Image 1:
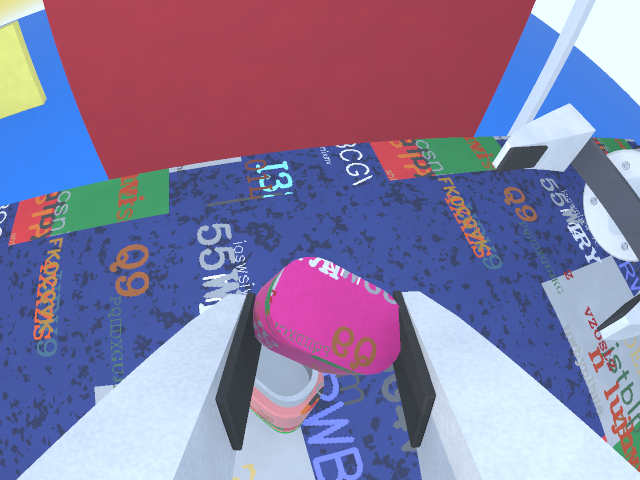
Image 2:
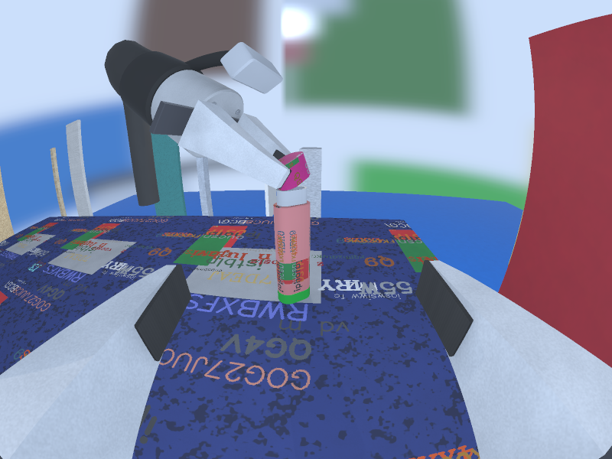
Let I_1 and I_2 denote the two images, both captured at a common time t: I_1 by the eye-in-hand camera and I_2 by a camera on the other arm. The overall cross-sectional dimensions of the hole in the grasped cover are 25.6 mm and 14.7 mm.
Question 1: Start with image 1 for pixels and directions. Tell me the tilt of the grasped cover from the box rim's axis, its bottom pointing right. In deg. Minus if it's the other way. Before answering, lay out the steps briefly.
Bottom at (308, 326)
10 mm back along its center line: (325, 321)
If it were straight, that would be at (312, 310)
The difference has a component of 14.1 px right
At about 4.85 px/mm, that's 14.1 / 4.85 = 2.9 mm
Its upper end leans asin(2.9 / 10) = 17° that way, so its bottom points left
Final answer: -17
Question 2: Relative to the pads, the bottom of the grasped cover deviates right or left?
left
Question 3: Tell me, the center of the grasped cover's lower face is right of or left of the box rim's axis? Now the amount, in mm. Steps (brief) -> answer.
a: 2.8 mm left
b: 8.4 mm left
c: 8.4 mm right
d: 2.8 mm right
Bottom at (308, 326), box rim at (271, 358)
Gap along the axis ≈ 7.3 mm
Pushed straight on, it lands at (306, 336)
Its miss has a component of 34.0 px right
Scale that way ≈ 4.07 px/mm
Offset = 34.0 / 4.07 = 8.4 mm
Final answer: c
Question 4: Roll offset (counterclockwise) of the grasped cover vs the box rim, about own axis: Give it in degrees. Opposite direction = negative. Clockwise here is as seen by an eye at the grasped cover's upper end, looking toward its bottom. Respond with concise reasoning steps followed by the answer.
Across its bottom, its midline runs from (295, 361) to (322, 293)
Matched to the box rim, that would run from (284, 354) to (331, 301)
So it's rolled about 20° counterclockwise
Final answer: 20
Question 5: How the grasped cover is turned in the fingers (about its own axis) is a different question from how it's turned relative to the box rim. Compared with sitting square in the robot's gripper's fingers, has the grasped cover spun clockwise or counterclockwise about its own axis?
clockwise
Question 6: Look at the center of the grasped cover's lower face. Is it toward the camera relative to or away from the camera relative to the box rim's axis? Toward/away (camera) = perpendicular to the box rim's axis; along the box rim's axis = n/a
away
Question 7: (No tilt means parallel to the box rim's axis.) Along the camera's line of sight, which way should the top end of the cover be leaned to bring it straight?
Away from the camera
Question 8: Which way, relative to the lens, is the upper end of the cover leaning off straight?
Toward the lens
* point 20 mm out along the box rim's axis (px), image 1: (268, 331)
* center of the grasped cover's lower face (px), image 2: (294, 181)
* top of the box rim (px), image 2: (291, 188)
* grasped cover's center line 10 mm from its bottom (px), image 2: (290, 169)
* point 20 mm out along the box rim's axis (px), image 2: (291, 163)
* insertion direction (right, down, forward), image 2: [0.01, 0.93, 0.36]
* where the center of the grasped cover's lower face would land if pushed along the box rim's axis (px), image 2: (294, 191)
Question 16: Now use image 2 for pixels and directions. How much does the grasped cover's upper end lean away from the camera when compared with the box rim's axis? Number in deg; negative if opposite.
-11
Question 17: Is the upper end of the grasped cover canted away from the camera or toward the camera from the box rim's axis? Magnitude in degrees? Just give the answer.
11° toward
